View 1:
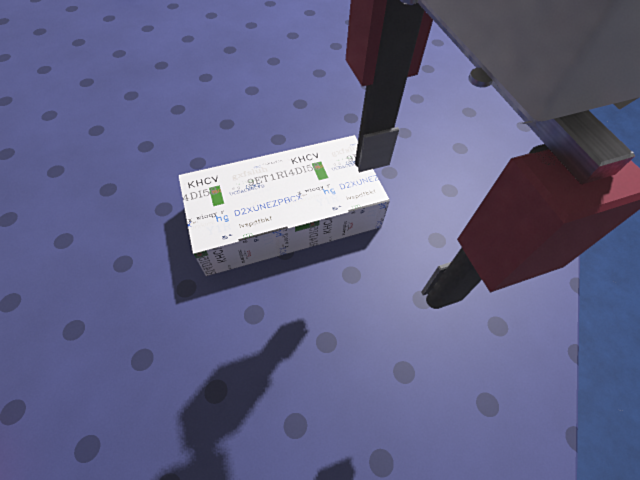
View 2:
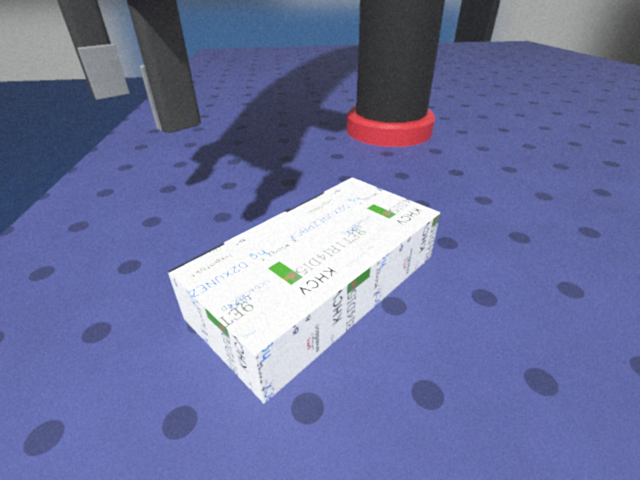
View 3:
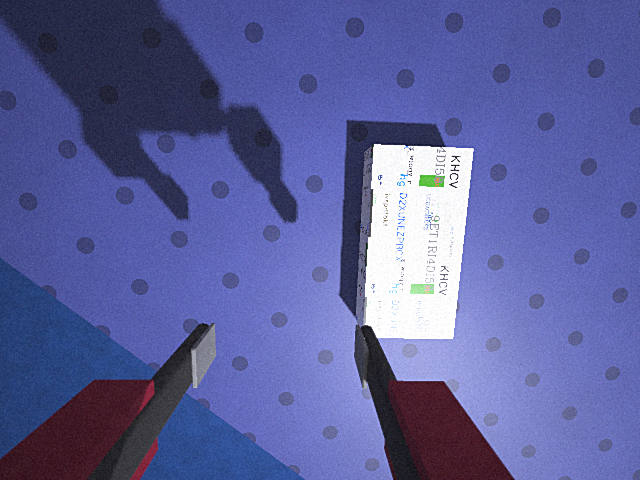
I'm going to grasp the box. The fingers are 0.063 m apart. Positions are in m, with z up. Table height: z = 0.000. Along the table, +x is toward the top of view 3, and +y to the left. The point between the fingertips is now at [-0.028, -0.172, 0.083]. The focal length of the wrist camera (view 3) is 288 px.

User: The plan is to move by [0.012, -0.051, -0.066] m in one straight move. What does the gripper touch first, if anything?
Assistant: The box

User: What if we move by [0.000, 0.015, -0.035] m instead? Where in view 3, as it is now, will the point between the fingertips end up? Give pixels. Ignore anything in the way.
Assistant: [264, 310]

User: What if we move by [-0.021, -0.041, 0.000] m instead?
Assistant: [373, 381]
